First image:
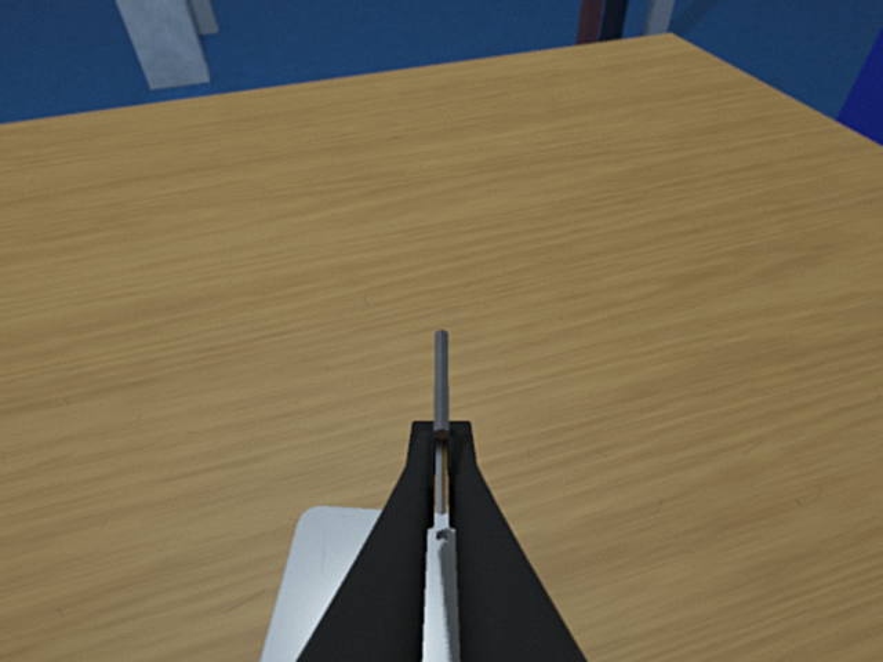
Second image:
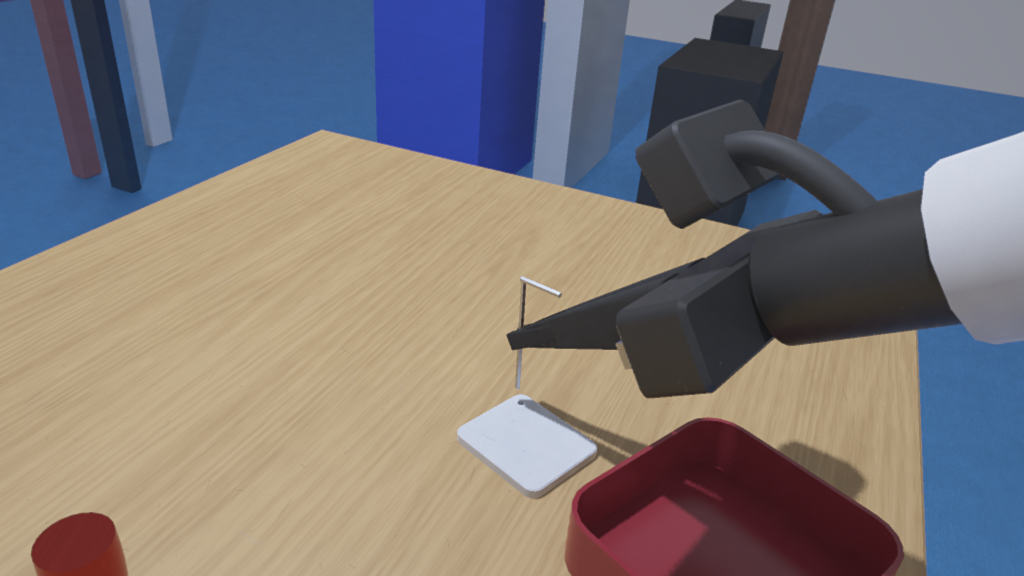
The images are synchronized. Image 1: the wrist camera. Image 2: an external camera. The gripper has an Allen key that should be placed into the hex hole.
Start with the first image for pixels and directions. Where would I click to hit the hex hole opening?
(442, 535)
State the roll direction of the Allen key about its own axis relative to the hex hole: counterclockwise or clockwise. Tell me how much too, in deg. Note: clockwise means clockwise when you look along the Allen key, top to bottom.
Unclear from this view: probably between 11° clockwise and 21° counterclockwise. I'd look again from closer, or from another side.
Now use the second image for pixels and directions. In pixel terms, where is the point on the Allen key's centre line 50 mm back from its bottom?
(521, 315)
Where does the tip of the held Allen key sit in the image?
(517, 387)
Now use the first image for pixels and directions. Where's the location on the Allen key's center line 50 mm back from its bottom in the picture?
(441, 406)
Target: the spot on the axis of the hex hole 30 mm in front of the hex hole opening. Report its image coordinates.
(439, 488)
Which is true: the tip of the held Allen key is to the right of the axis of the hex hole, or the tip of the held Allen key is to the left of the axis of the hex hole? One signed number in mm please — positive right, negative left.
0.3
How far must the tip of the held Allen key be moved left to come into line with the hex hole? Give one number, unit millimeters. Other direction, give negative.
0.3
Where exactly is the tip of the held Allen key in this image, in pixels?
(441, 511)
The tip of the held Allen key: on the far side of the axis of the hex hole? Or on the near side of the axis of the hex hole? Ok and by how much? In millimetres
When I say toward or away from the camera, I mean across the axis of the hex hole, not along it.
Far side, 3.5 mm
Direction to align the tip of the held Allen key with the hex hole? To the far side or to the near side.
Near side
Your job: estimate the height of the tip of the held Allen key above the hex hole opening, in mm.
9.6 mm
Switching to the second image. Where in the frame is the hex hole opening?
(520, 402)
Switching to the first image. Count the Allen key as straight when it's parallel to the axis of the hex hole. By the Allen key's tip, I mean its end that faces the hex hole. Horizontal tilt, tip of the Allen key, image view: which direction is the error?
Left
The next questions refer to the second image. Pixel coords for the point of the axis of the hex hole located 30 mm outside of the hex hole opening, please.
(524, 362)
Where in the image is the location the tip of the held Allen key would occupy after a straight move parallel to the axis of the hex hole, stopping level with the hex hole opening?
(516, 400)
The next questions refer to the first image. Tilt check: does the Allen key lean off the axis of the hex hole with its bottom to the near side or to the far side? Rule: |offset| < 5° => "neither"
neither
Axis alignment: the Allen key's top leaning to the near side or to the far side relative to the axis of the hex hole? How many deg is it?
Far side, 3°
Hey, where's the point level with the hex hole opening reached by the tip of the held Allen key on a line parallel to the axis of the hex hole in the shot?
(442, 525)
